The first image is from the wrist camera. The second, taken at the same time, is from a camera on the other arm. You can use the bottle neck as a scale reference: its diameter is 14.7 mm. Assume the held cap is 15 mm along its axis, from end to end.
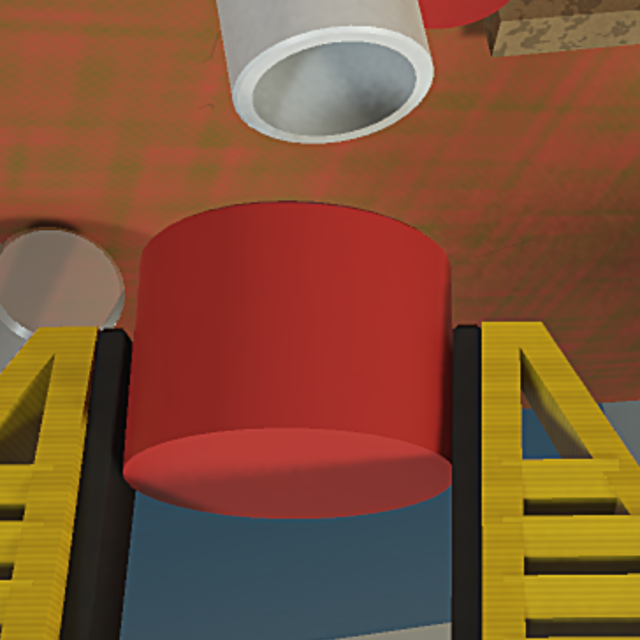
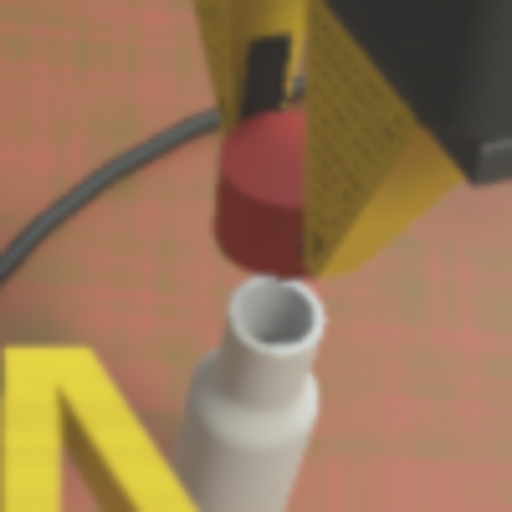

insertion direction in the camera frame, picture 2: [-0.06, 0.57, 0.82]
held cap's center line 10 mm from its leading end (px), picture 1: (294, 409)

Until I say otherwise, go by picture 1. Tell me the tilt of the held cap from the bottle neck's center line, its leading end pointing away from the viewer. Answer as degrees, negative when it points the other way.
-0.6
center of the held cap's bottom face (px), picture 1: (298, 269)
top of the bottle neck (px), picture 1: (335, 91)

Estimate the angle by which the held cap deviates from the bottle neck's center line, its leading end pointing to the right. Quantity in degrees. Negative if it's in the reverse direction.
10.5

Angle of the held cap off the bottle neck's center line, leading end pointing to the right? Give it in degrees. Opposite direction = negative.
10.5

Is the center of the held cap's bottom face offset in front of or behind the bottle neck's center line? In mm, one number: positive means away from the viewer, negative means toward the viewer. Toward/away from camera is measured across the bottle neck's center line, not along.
-1

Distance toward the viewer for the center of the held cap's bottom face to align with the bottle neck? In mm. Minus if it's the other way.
-1
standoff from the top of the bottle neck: 14 mm
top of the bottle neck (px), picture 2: (276, 313)
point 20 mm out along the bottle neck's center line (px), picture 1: (385, 340)
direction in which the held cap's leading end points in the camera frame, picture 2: [0.00, 0.71, 0.71]
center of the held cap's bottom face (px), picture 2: (283, 233)
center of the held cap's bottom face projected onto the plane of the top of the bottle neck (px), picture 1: (267, 98)
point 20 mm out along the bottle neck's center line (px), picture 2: (298, 234)
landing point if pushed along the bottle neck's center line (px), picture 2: (268, 288)

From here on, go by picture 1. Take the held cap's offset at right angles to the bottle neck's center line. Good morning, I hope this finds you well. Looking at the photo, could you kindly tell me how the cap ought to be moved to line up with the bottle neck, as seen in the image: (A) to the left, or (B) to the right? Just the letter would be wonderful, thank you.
B

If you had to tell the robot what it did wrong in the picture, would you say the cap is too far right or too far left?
I'd say it's too far left.
